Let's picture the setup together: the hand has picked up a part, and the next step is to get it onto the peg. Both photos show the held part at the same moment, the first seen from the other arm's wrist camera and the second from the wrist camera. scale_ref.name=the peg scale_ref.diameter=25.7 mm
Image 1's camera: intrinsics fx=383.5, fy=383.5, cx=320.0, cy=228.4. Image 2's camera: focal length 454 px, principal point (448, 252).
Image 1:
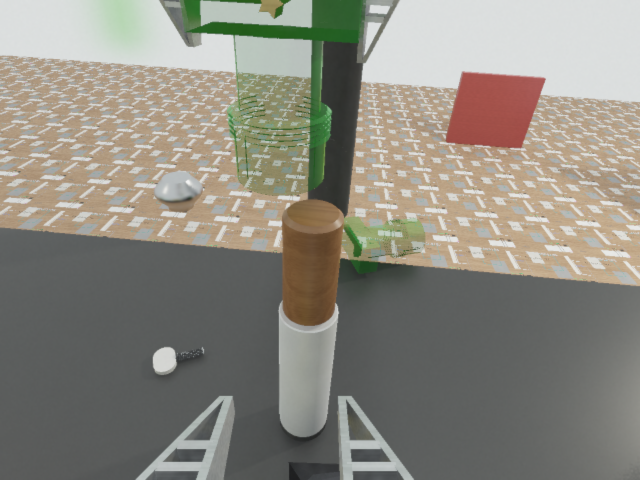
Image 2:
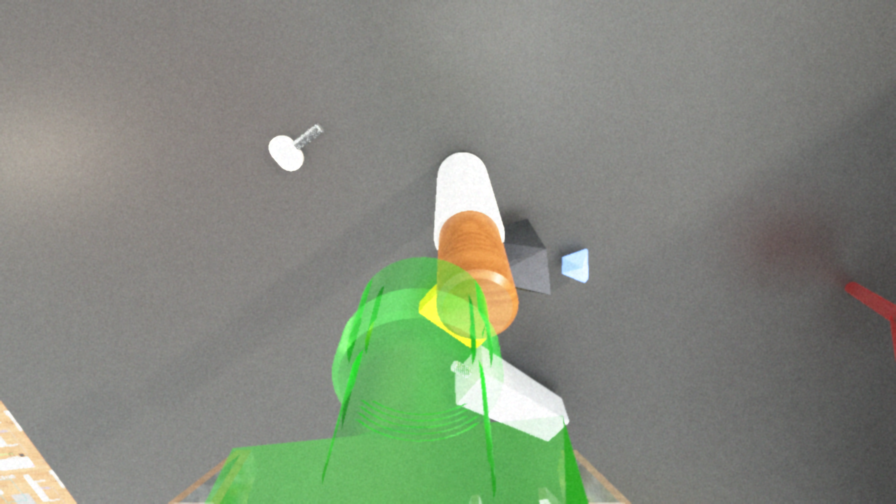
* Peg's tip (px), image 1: (313, 212)
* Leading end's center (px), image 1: (281, 175)
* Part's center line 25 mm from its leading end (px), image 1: (280, 115)
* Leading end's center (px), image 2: (423, 312)
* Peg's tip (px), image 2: (477, 309)
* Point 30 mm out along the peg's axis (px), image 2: (485, 374)
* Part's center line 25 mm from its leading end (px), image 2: (418, 374)
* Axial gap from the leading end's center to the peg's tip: 1.1 cm
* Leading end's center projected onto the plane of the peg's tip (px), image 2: (425, 291)
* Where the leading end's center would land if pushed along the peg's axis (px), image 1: (281, 199)
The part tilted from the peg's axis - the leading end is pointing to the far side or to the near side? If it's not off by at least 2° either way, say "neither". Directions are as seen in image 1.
neither
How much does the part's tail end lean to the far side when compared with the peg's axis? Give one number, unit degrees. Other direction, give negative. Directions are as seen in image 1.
-1
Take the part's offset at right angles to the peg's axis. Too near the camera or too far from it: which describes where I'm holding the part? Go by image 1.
Too far from it.
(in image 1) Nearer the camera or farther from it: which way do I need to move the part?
Nearer the camera.
